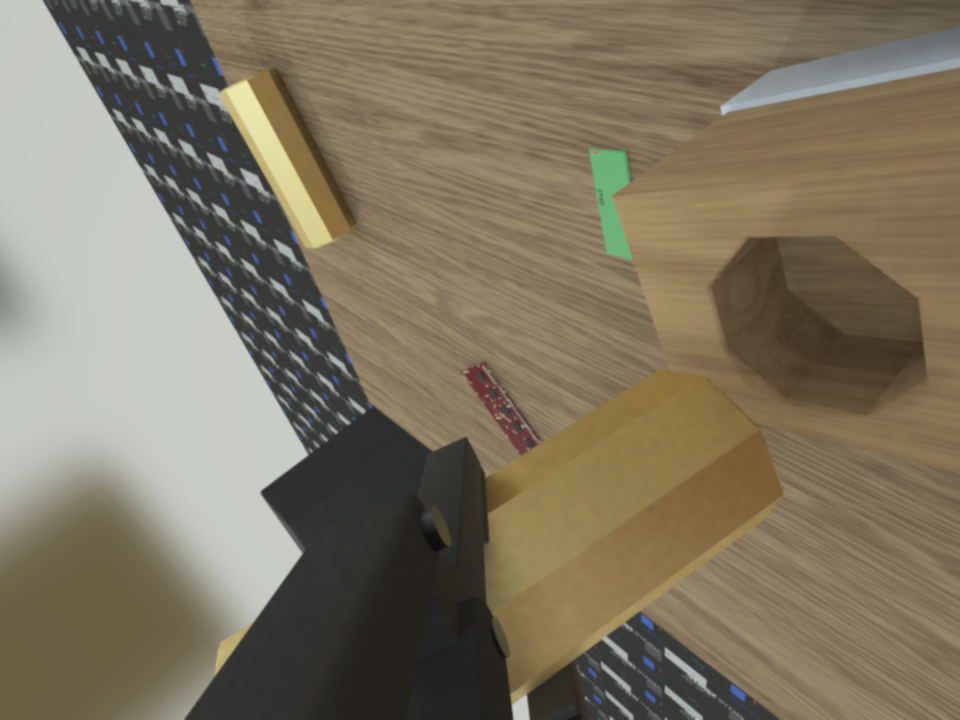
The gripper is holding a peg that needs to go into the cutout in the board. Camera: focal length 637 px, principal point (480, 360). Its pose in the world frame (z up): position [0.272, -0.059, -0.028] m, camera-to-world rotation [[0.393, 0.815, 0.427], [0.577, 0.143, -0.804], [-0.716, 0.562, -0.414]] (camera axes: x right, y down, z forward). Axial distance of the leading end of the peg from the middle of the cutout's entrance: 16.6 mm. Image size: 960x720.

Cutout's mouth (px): (806, 329)
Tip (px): (714, 440)
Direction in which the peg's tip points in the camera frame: [0.84, -0.48, 0.25]
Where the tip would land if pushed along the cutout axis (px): (754, 396)
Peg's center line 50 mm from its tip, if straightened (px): (563, 604)
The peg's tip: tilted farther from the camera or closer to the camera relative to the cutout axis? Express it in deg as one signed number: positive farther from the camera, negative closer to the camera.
-6
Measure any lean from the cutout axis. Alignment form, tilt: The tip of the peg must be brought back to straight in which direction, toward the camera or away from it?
The tip must be brought back 6° away from the camera.
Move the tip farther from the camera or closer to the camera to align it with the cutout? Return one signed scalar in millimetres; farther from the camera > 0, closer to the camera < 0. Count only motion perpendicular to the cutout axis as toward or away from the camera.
-26
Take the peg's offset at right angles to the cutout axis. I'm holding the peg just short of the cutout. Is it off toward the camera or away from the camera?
It's off away from the camera.
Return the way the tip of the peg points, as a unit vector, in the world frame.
[0.05, 0.22, -0.97]
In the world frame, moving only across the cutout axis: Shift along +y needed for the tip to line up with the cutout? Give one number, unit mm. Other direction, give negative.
16
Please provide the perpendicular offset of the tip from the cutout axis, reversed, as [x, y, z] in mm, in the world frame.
[-20.4, 15.6, 0.0]
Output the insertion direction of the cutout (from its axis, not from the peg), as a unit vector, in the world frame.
[0.00, 0.00, -1.00]
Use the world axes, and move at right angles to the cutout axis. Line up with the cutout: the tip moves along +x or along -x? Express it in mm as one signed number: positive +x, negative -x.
-20
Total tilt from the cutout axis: 13°
